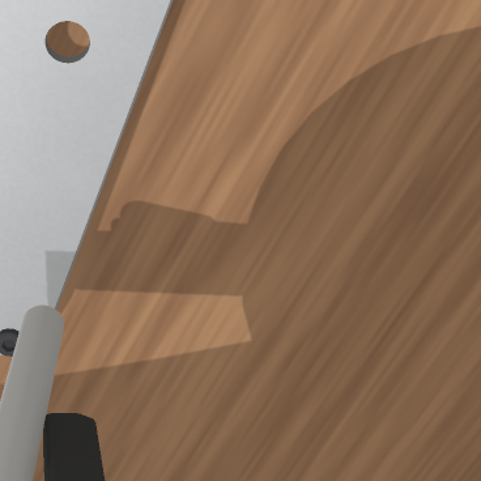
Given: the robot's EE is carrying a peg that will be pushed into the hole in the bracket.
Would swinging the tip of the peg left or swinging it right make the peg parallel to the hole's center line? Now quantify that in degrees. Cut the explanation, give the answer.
left, 3 deg
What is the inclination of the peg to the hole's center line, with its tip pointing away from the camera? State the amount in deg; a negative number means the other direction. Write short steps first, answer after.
Tip at (43, 324)
30 mm back along its center line: (12, 452)
If it were straight, that would be at (22, 479)
The difference has a component of 23.9 px closer to the camera
At about 6.96 px/mm, that's 23.9 / 6.96 = 3.4 mm
Its back end leans asin(3.4 / 30) = 7° that way, so its tip points farther from the camera
=> +7
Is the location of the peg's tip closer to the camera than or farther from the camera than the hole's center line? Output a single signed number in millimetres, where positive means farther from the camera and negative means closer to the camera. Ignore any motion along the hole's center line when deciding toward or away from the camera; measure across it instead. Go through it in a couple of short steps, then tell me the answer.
Tip at (43, 324), hole at (67, 42)
Gap along the axis ≈ 33.0 mm
Pushed straight in, it lands at (59, 202)
Its miss has a component of 160.0 px farther from the camera
Scale that way ≈ 5.96 px/mm
Offset = 160.0 / 5.96 = 26.8 mm
=> +26.8
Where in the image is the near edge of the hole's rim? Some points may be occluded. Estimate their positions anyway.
(70, 21)
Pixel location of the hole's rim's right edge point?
(89, 45)
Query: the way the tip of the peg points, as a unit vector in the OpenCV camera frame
[0.14, -0.35, 0.93]
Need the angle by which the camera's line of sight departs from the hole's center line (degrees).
22 deg
